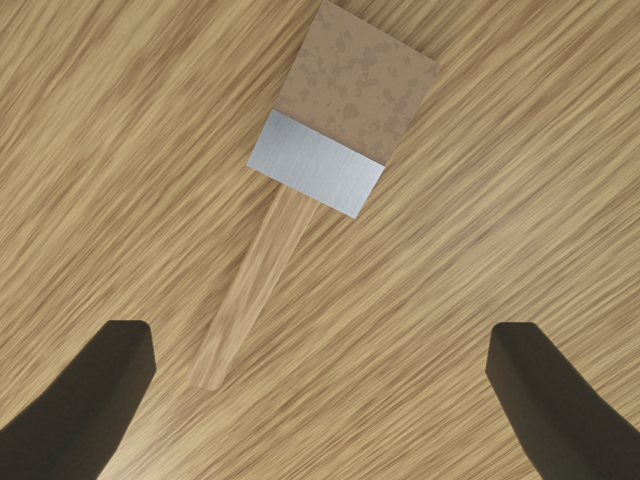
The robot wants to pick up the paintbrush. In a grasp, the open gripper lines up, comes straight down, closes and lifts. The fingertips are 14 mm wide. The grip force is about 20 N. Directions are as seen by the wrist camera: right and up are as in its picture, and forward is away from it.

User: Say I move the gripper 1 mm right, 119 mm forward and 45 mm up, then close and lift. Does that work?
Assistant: Yes.
